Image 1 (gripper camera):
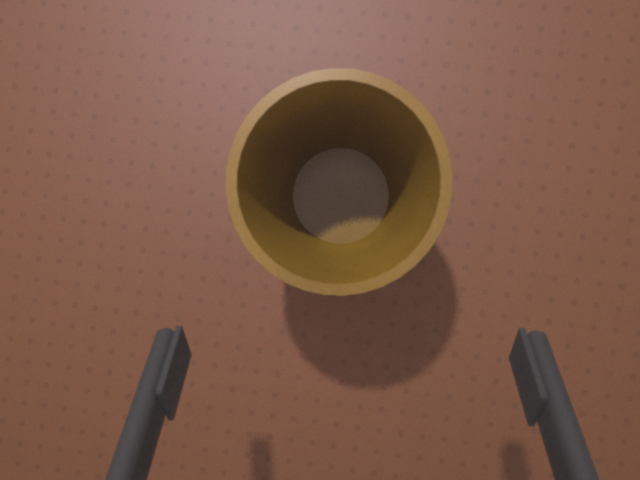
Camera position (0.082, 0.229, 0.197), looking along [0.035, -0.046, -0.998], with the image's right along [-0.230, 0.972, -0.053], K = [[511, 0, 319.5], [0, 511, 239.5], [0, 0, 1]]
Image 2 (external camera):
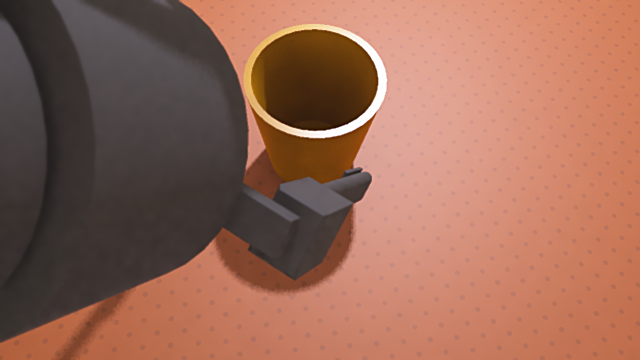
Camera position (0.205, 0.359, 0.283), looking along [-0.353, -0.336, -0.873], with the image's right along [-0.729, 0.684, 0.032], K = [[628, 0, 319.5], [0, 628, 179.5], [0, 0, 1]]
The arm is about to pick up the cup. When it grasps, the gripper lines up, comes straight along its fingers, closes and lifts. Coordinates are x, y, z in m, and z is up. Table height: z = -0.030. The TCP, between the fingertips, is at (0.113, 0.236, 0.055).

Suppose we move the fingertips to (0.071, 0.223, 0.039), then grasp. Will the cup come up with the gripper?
Yes.

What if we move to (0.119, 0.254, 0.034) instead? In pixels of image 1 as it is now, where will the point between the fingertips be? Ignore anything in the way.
(398, 359)

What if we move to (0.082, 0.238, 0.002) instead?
(369, 232)
